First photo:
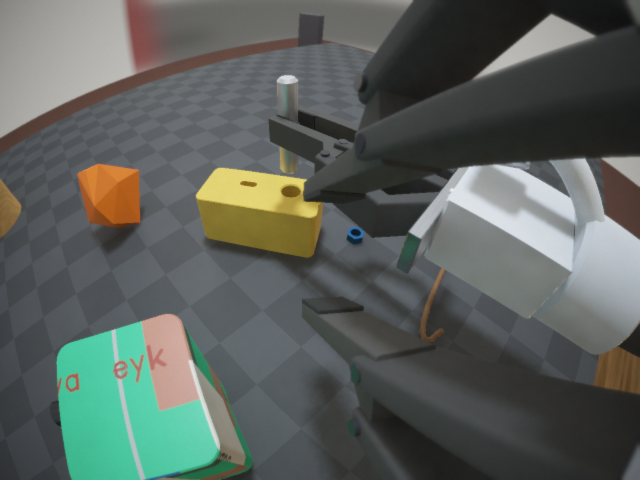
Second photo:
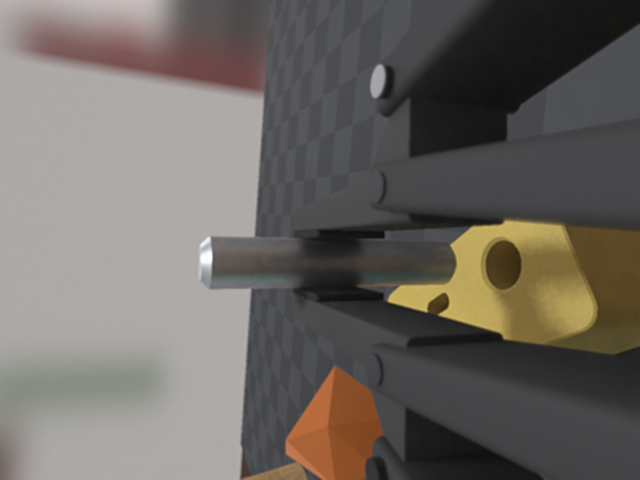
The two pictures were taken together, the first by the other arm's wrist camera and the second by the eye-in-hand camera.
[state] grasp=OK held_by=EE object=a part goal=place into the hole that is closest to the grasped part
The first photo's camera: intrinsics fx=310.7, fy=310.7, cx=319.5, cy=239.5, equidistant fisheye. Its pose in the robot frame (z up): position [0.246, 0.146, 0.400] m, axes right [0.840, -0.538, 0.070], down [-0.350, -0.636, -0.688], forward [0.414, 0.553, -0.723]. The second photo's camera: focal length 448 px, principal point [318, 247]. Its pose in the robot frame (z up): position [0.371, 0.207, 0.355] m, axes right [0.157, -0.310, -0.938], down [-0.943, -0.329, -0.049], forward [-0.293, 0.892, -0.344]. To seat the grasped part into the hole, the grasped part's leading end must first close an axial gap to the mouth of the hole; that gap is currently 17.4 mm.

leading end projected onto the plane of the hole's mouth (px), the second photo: [496, 264]
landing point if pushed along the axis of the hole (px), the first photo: [289, 189]
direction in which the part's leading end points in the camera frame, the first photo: [-0.03, 0.67, 0.74]
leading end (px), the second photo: [447, 262]
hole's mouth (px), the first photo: [290, 190]
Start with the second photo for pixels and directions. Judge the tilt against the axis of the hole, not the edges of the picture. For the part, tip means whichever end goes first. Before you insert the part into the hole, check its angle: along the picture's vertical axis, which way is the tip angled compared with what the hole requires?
Up
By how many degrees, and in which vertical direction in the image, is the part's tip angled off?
2.2° up
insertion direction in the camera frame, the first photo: [-0.07, 0.69, 0.72]
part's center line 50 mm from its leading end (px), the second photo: [277, 262]
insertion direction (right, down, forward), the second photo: [0.94, 0.05, 0.34]
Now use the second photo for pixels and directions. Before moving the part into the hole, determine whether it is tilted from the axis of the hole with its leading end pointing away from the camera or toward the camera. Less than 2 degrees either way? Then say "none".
none
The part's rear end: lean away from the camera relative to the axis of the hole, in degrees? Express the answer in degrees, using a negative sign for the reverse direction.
1.0
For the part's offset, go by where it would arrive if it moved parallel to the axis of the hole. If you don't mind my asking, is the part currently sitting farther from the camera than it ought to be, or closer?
farther
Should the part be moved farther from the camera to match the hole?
No
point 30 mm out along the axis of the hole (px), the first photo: [291, 155]
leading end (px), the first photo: [289, 170]
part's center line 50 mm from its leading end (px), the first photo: [287, 105]
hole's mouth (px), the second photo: [499, 264]
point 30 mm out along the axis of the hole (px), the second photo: [412, 260]
